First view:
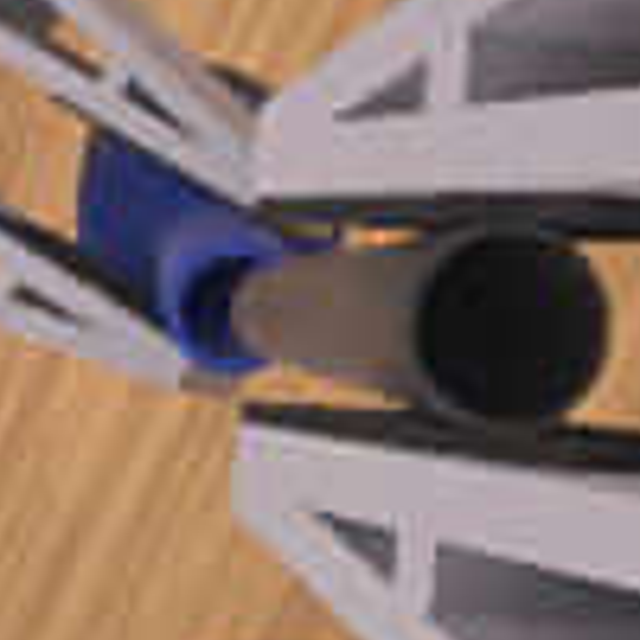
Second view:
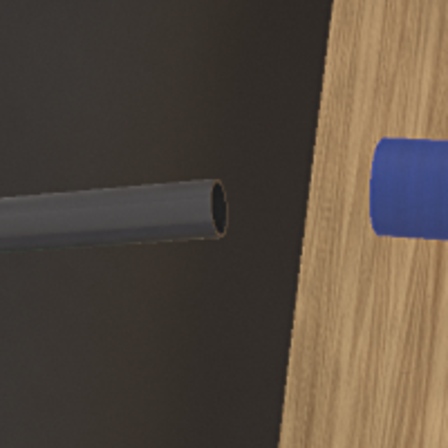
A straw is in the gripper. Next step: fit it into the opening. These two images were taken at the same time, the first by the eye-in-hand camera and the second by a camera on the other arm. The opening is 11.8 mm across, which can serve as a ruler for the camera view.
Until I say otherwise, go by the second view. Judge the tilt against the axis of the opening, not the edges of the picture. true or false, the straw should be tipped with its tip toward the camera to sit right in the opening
true
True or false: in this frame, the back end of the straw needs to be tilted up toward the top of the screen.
True
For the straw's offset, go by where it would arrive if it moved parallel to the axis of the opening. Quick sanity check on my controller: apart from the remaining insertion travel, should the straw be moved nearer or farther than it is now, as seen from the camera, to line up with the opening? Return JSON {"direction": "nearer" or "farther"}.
{"direction": "nearer"}
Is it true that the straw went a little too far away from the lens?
Yes
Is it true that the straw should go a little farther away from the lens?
No
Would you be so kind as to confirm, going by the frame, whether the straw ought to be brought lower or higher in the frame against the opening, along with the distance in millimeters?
Higher, 5.1 mm
